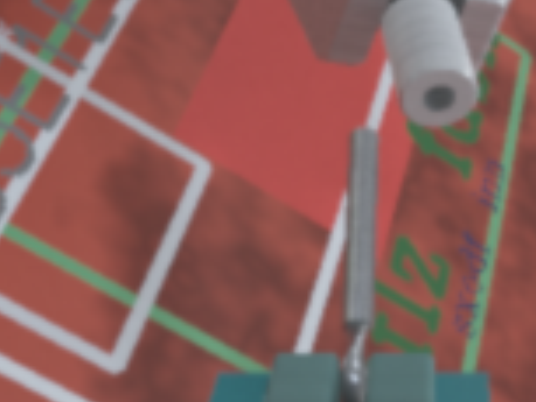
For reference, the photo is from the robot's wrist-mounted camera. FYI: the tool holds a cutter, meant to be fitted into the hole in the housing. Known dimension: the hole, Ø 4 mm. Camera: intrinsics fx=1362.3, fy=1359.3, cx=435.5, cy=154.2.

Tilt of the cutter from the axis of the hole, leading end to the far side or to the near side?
near side

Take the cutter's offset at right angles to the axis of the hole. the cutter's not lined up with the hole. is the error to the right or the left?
to the left

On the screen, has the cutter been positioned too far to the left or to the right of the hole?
It has been positioned too far to the left.

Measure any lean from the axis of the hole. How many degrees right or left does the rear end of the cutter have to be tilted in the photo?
12° right.

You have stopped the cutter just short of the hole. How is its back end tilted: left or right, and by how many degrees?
Left, 12°
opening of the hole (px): (439, 98)
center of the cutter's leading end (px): (364, 133)
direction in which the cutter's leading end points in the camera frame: [0.00, -0.83, 0.56]
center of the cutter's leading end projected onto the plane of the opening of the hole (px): (358, 107)
